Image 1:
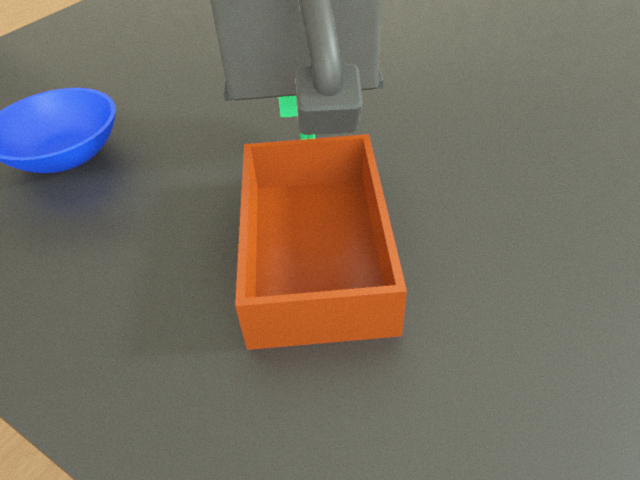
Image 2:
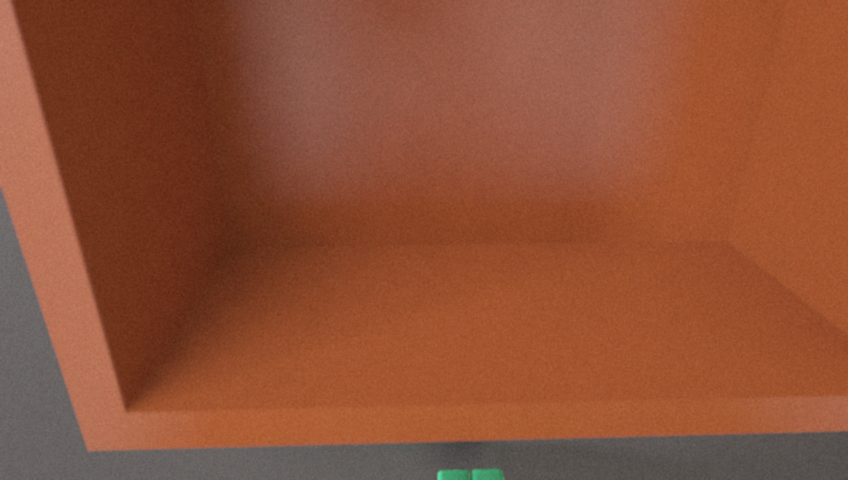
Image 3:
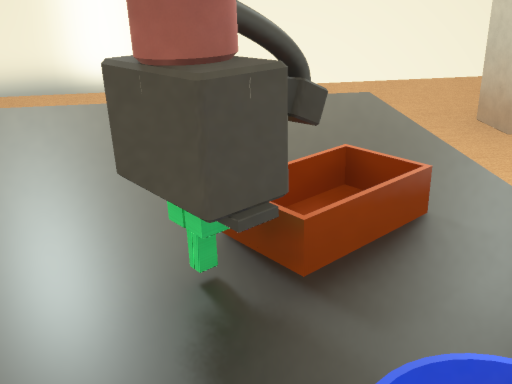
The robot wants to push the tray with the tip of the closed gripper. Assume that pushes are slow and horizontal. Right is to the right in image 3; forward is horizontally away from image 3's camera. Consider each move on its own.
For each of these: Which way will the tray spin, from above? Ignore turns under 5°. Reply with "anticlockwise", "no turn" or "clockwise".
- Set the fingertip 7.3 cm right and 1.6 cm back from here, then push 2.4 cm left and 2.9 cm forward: clockwise
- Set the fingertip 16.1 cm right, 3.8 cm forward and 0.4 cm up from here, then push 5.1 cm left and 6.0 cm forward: anticlockwise
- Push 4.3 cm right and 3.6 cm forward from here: no turn
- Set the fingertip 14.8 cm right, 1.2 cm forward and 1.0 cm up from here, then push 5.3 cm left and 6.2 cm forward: anticlockwise
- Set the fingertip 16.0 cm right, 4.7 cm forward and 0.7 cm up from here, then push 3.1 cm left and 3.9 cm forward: anticlockwise
